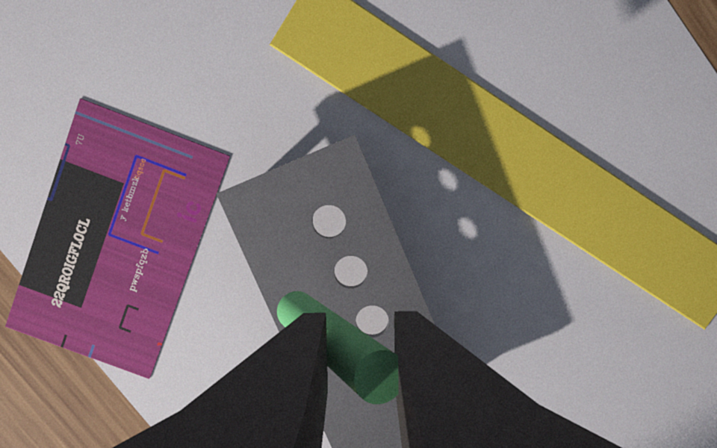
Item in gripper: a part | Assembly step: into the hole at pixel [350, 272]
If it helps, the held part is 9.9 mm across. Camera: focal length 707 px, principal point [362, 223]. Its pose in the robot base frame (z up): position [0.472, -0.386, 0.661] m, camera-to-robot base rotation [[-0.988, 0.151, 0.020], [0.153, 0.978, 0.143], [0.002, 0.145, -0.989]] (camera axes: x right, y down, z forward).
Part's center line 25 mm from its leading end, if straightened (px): [285, 340]
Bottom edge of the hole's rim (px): [350, 288]
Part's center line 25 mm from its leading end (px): [325, 333]
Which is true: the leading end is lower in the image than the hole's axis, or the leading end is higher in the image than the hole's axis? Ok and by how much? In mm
0 mm
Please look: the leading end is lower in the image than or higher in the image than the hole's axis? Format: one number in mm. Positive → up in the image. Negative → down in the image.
0
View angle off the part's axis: 19°
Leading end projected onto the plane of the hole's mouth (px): [308, 273]
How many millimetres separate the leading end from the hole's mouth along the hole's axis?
Unclear from nearly end-on: roughly 23 to 47 mm. A side view would help.
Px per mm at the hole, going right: 3.2
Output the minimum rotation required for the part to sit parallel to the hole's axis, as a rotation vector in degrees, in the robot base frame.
[1, 20, 0]
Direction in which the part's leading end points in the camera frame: [-0.35, -0.09, 0.93]
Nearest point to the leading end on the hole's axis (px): [348, 309]
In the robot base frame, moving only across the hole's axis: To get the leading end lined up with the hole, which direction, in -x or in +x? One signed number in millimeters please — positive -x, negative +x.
13
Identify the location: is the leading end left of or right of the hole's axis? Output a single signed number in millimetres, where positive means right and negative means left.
-13
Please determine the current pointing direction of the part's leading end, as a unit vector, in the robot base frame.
[0.35, -0.01, -0.94]
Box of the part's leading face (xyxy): [277, 291, 314, 329]
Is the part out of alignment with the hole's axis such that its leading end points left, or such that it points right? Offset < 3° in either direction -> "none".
Left
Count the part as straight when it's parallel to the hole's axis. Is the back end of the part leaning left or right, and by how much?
Right, 20°
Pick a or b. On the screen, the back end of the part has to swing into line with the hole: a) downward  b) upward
a
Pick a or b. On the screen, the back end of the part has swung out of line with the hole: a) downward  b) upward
b
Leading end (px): [296, 310]
